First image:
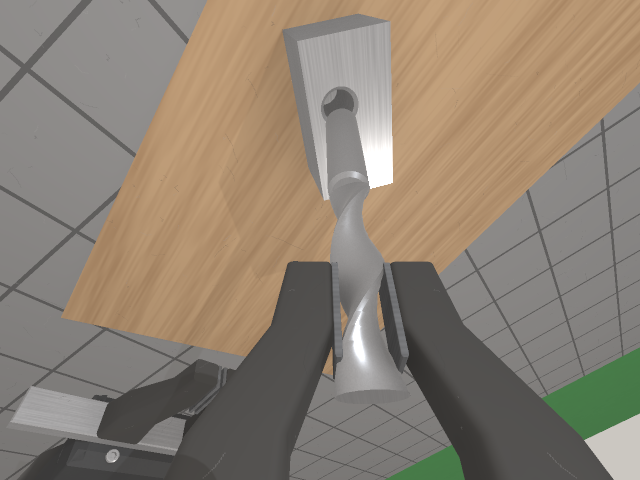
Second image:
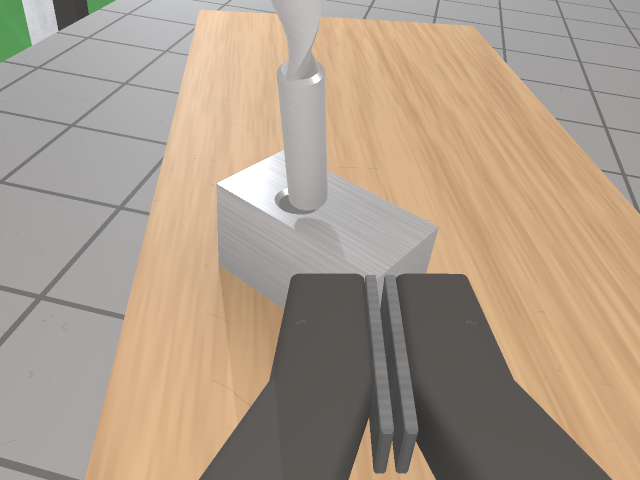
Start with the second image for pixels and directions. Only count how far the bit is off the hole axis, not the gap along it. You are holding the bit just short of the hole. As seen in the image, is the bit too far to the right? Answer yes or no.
Yes
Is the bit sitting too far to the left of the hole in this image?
No
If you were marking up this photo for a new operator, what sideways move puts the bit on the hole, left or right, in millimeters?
Left, 3.3 mm
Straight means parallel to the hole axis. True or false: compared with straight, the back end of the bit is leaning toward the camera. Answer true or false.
true
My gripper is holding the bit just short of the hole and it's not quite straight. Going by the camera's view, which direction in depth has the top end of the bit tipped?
Toward the camera
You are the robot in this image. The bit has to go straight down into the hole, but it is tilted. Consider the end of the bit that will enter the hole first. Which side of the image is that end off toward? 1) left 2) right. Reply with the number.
2
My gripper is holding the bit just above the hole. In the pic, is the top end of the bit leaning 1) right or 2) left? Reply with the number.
2
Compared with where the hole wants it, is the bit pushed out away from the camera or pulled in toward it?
Pulled in
